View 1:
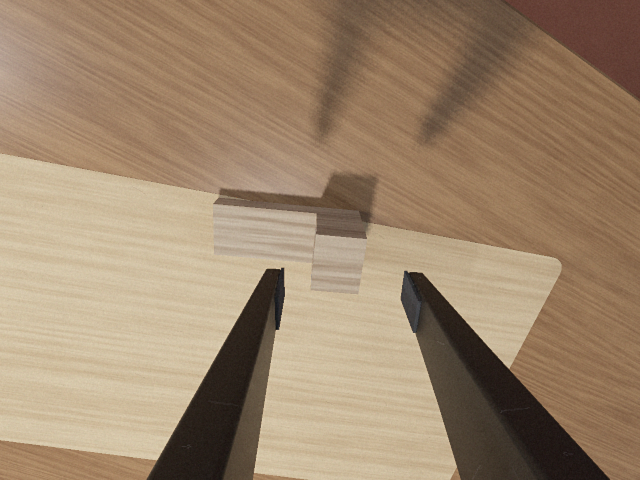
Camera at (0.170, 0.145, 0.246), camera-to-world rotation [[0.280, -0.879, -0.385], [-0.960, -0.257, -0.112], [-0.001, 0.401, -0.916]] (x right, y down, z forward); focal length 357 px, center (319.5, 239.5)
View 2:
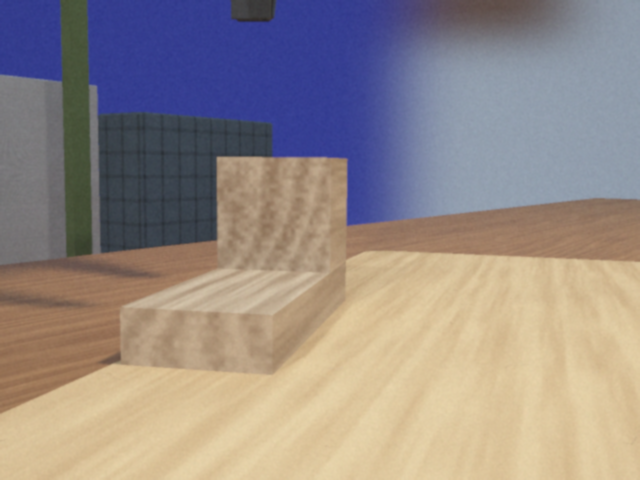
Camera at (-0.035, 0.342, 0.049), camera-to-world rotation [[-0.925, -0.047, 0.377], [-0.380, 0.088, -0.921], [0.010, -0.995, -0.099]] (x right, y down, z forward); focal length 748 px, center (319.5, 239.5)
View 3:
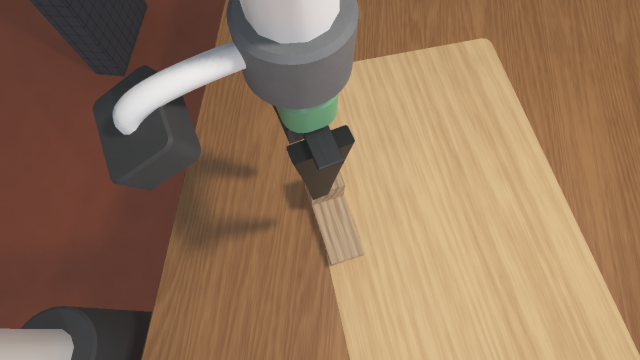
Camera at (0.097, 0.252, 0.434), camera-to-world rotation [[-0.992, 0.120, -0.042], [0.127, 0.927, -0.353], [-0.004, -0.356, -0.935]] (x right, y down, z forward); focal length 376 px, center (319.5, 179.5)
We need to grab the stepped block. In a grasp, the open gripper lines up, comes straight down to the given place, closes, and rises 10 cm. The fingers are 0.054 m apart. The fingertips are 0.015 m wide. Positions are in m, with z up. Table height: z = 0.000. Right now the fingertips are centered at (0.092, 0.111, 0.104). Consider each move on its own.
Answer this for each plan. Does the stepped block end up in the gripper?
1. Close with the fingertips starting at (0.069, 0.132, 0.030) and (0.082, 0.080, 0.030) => Yes.
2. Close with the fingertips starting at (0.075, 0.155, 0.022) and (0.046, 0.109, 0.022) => No.
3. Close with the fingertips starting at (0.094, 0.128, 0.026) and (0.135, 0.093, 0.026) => No.
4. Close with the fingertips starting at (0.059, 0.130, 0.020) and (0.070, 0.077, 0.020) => Yes.
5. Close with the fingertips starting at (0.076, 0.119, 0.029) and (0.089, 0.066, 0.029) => No.
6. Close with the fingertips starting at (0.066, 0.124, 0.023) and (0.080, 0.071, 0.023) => Yes.
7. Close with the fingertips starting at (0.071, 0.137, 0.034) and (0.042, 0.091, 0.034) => No.
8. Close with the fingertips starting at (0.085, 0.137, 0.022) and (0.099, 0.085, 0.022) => Yes.
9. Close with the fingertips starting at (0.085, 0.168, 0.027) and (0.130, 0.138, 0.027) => No.
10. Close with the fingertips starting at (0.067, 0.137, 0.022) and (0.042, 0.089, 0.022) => No.
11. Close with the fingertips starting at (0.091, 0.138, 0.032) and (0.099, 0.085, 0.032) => Yes.
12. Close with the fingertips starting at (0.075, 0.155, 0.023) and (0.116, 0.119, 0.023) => No.
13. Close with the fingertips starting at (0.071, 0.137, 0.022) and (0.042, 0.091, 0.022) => No.
